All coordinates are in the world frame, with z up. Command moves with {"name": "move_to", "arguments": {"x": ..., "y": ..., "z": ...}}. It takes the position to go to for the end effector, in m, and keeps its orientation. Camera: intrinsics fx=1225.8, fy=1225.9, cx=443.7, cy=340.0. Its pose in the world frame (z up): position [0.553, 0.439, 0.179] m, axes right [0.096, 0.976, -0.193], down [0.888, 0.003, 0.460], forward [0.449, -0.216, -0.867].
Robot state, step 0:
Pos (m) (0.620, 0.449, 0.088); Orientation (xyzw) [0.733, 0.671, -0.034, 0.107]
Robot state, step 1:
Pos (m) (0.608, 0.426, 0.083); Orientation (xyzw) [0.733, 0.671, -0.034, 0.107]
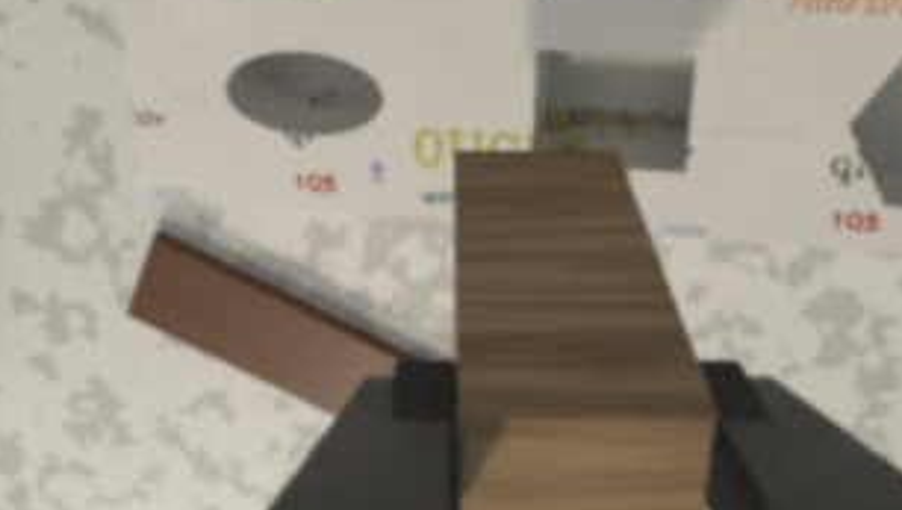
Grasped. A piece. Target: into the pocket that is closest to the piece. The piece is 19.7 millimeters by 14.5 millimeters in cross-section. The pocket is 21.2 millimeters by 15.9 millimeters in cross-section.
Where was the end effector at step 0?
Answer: (0.620, 0.449, 0.088)

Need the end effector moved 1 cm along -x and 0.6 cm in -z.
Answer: {"name": "move_to", "arguments": {"x": 0.598, "y": 0.426, "z": 0.077}}

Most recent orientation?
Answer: [0.733, 0.671, -0.034, 0.107]

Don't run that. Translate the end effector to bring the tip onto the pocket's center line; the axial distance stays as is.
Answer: {"name": "move_to", "arguments": {"x": 0.603, "y": 0.434, "z": 0.083}}
